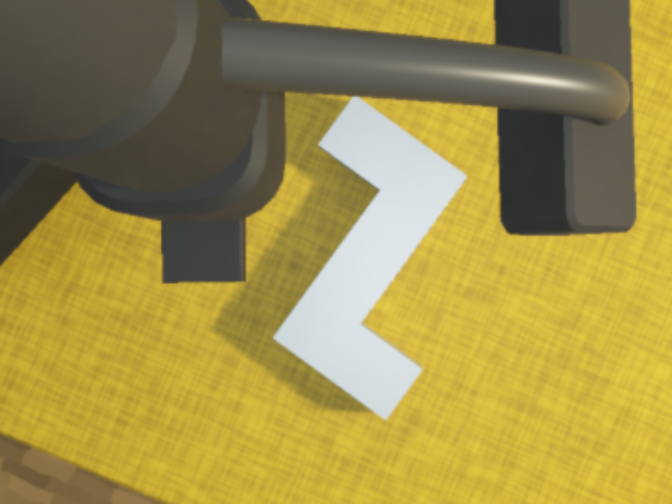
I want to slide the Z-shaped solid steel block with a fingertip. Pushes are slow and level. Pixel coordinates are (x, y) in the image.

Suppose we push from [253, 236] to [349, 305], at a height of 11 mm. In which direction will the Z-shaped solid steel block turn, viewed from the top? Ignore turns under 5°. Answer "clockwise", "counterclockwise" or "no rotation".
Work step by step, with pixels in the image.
In the image, it goes mostly right.
The center of mass is at [371, 257].
The push's line passes below the center of mass.
Pushing right, below the center of mass, turns it counterclockwise.
Answer: counterclockwise
